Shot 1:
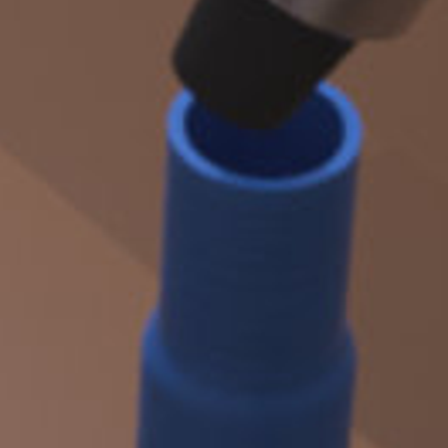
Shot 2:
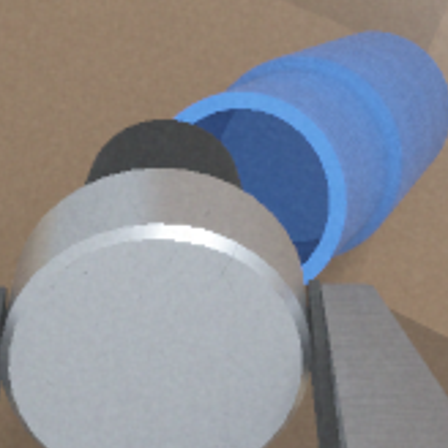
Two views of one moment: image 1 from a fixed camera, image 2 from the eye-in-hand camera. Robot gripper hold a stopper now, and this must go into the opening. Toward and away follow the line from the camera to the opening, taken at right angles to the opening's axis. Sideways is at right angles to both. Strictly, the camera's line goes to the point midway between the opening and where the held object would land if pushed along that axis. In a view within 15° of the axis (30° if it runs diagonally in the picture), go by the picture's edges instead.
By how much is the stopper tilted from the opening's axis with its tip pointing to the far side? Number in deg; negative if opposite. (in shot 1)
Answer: -5
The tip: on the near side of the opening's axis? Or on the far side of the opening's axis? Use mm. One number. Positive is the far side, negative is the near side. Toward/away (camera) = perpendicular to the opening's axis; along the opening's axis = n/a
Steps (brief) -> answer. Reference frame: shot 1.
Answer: Shot 1: tip at (230, 84), opening at (264, 126)
Shot 2: tip at (163, 186), opening at (242, 197)
Let g be the gap along the axis, d the offset away from shot 1's camera, and s the offset to the right in shot 1
s ≈ -5.1 mm
In shot 1 it looks 5.4 mm out along the axis: 0.77 g + 0.64 d = 5.4
In shot 2 it looks 7.2 mm out along the axis: 0.26 g - 0.93 d + 0.25 s = 7.2
Solving: g = 11.8 mm, d = -5.8 mm
Answer: -5.8
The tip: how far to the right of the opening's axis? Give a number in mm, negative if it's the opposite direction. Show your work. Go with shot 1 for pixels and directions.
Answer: Tip at (230, 84), opening at (264, 126)
Gap along the axis ≈ 11.9 mm
Pushed straight in, it lands at (226, 150)
Its miss has a component of 36.9 px left
Scale that way ≈ 7.23 px/mm
Offset = 36.9 / 7.23 = 5.1 mm
Answer: -5.1
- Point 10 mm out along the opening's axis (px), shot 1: (268, 70)
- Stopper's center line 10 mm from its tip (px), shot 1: (265, 31)
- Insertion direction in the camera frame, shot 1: [0.00, 0.81, 0.59]
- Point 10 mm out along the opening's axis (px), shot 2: (224, 209)
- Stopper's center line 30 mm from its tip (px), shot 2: (157, 334)
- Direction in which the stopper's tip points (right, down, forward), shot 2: [-0.05, -0.29, 0.96]
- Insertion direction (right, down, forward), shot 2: [0.19, 0.10, 0.98]
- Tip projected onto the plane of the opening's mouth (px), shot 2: (188, 173)
